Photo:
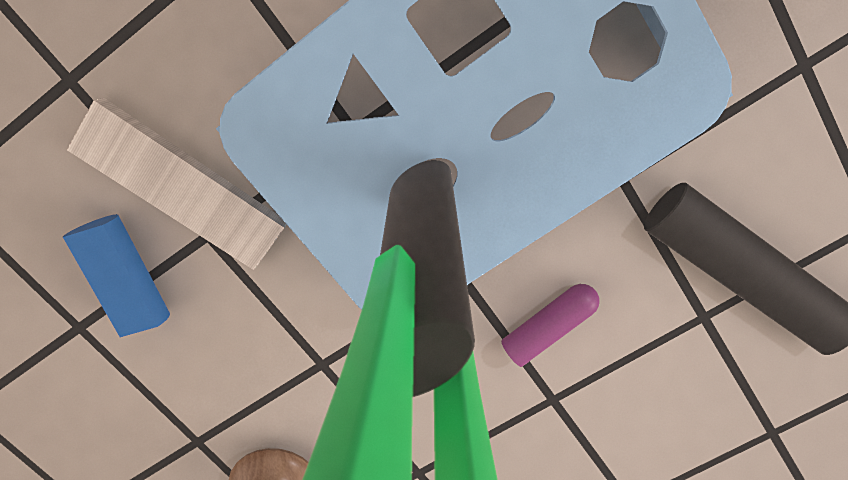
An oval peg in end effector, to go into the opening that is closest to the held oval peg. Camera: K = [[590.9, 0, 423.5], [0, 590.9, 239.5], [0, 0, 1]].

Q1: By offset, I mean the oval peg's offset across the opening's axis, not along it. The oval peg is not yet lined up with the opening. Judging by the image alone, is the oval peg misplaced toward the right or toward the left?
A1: Toward the left
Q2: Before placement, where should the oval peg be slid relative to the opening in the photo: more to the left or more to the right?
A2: It should be slid more to the right.
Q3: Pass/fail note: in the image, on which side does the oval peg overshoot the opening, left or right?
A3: Left
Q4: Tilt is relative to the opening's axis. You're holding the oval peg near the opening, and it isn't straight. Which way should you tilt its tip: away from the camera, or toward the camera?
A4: away
